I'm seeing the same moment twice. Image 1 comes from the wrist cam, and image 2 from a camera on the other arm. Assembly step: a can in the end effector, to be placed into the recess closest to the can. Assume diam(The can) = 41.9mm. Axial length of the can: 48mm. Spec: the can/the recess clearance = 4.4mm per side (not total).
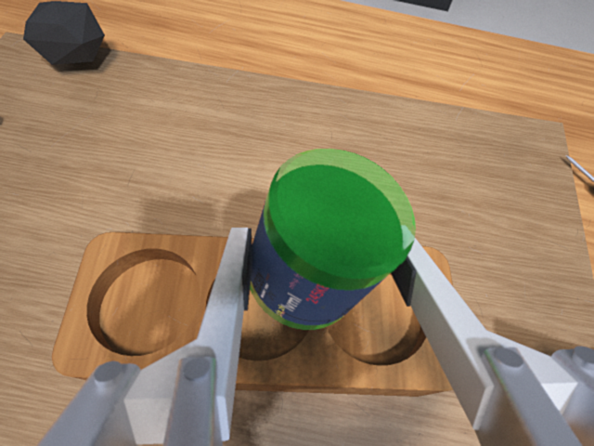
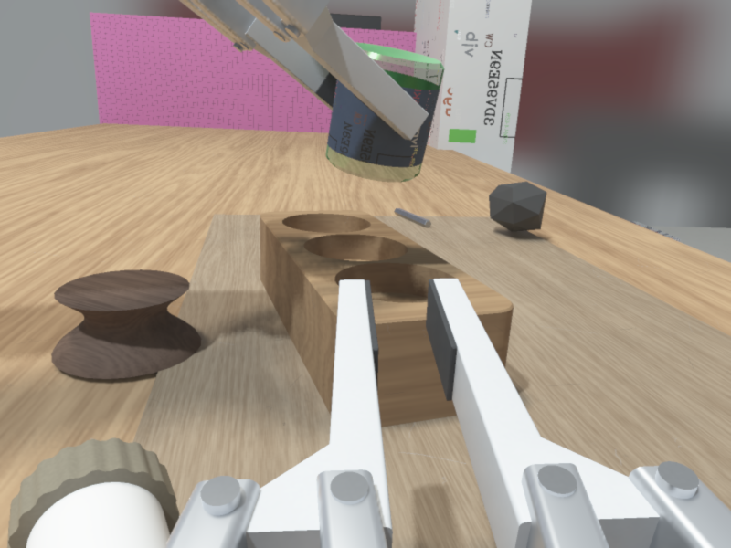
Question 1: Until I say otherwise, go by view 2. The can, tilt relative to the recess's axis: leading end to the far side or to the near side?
far side
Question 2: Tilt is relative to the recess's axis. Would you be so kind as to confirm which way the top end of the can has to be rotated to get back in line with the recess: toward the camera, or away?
Away
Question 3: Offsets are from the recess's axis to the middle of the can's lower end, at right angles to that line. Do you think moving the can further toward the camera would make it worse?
Yes
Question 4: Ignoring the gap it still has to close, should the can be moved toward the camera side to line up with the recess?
No
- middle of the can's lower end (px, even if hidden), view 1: [302, 274]
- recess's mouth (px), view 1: [260, 303]
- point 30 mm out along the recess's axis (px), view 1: [257, 282]
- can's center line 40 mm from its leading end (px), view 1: [337, 217]
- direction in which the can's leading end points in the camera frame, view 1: [-0.24, 0.52, 0.82]
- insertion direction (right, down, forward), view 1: [-0.04, 0.47, 0.88]
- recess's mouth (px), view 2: [356, 246]
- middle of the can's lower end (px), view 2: [372, 166]
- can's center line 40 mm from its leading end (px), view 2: [390, 72]
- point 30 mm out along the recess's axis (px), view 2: [358, 184]
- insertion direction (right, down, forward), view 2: [-0.05, 0.95, 0.30]
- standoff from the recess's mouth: 40.5 mm
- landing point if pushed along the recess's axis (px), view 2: [367, 256]
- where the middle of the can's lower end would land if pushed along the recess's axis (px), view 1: [297, 305]
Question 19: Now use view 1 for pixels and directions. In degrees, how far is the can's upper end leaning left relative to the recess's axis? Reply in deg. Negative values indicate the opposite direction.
-12
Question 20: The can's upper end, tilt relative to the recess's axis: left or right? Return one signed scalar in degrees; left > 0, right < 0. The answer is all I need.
-12
